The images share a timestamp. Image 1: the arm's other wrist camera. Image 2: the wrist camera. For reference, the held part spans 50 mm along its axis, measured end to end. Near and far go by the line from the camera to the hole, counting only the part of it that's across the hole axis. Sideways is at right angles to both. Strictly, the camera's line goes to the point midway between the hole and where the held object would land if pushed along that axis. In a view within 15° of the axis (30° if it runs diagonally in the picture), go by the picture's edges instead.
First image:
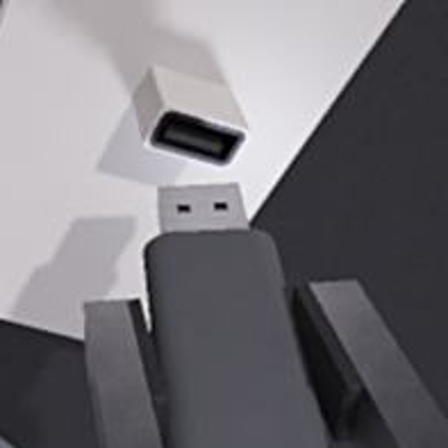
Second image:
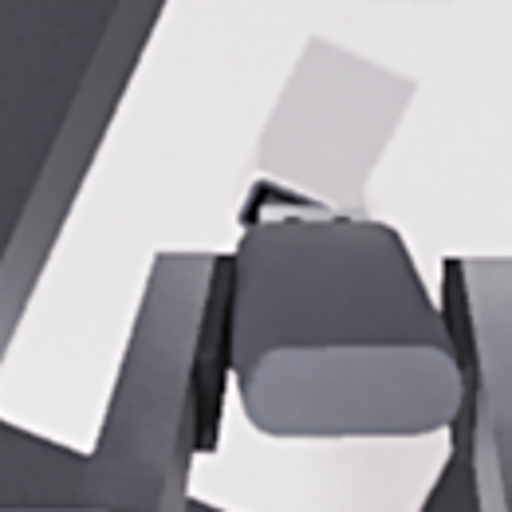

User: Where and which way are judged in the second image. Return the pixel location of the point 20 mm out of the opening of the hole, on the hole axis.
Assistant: (298, 289)

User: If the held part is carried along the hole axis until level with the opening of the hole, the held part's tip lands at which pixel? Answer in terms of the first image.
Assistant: (185, 159)

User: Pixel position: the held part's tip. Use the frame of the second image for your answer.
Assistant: (313, 225)

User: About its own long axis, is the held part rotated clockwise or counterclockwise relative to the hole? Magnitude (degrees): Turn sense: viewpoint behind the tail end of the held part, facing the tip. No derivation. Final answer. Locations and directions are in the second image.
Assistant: 24° counterclockwise

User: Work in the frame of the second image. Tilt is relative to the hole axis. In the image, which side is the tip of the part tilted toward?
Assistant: Left

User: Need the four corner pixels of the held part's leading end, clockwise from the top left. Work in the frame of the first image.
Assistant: (157, 185), (239, 180), (235, 203), (155, 207)

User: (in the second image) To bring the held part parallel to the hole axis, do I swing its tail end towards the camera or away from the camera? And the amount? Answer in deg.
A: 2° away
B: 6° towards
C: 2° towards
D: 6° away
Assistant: D

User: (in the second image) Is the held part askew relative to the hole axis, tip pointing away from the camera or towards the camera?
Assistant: away

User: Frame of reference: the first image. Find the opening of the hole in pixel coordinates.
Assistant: (196, 139)

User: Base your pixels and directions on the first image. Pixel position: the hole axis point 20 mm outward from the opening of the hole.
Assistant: (222, 209)

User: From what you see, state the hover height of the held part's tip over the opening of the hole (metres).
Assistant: 0.0104

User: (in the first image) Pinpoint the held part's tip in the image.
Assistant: (196, 194)

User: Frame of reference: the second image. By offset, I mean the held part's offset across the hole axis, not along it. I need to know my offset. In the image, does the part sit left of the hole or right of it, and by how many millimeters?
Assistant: Right of it, 1.7 mm

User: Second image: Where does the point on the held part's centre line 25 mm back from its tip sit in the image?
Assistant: (329, 292)

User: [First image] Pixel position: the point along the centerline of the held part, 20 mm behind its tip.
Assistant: (213, 287)

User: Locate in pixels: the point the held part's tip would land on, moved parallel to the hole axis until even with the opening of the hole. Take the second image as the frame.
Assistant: (313, 194)

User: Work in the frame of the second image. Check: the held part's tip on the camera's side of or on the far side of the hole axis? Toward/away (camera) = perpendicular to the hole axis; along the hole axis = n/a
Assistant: camera's side

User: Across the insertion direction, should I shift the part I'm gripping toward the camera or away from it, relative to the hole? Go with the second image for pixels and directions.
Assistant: I should shift it away from the camera.

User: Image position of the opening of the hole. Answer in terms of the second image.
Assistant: (299, 223)

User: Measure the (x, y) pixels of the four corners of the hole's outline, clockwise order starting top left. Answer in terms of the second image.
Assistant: (260, 183), (355, 225), (337, 262), (242, 220)

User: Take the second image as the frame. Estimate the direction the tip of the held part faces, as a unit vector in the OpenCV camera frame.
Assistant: [-0.09, -0.11, 0.99]

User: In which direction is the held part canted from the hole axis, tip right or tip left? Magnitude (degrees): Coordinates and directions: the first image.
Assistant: 5° right

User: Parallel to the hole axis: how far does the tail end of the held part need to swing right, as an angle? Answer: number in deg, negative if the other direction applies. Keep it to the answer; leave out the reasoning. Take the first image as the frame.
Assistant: 5
